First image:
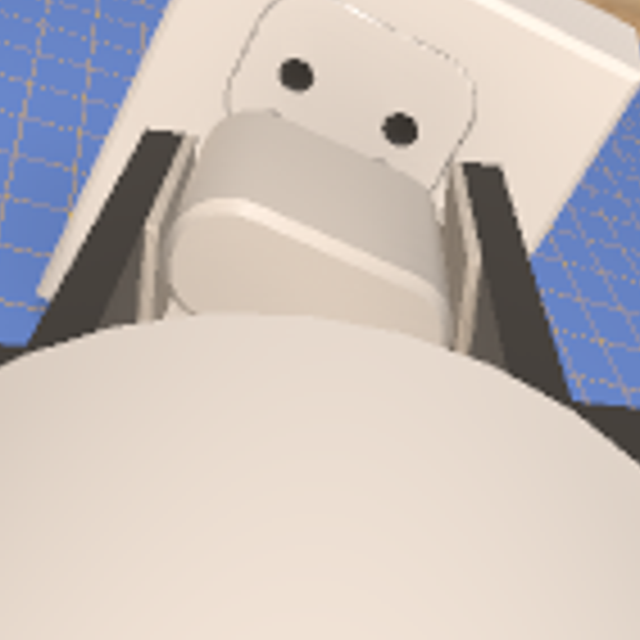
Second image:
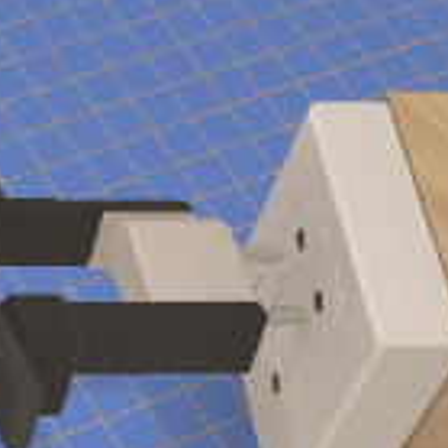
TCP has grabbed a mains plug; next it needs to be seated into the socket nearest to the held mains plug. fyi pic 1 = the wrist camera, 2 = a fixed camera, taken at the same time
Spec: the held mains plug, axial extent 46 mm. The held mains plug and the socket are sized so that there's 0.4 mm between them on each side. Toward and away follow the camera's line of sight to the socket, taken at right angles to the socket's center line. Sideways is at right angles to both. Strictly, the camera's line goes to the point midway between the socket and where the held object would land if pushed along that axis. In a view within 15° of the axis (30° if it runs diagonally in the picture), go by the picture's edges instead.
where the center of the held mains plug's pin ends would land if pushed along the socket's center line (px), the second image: (301, 284)
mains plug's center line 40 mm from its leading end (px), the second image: (151, 283)
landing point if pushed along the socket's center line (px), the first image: (327, 136)
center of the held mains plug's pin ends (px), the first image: (323, 145)
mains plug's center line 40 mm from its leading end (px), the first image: (309, 278)
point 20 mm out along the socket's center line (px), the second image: (234, 269)
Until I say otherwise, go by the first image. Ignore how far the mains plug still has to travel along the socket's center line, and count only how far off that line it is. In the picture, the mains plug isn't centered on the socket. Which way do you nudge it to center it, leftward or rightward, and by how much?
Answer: Rightward, 1.1 mm
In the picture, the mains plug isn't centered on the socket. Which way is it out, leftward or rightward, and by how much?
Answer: Leftward, 1.1 mm
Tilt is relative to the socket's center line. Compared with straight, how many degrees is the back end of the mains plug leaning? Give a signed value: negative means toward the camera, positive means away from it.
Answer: -8°
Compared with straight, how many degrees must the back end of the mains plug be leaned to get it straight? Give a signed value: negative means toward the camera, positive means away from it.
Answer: +8°
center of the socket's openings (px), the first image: (348, 102)
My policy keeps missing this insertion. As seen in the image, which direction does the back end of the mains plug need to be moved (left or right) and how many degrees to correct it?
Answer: Left, 7 degrees
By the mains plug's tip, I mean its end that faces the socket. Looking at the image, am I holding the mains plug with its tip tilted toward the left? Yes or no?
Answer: Yes
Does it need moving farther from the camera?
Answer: No.
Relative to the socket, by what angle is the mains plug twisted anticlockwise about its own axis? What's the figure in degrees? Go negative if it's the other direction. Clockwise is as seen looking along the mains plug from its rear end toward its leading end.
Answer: 1
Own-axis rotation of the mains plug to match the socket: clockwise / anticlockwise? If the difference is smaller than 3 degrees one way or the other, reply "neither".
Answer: neither
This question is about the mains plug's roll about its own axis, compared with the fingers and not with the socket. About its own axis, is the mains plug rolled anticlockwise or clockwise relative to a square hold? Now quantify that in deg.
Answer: clockwise, 20 degrees
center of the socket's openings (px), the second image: (309, 270)
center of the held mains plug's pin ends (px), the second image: (290, 284)
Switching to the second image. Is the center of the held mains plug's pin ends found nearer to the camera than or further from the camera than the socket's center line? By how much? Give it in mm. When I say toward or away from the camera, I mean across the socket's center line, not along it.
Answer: further, 6.3 mm
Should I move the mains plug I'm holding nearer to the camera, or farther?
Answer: I should move it nearer.
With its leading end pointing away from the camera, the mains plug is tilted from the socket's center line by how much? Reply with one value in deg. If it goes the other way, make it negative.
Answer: 11
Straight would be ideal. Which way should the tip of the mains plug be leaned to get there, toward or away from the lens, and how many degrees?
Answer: Toward the lens, 11°
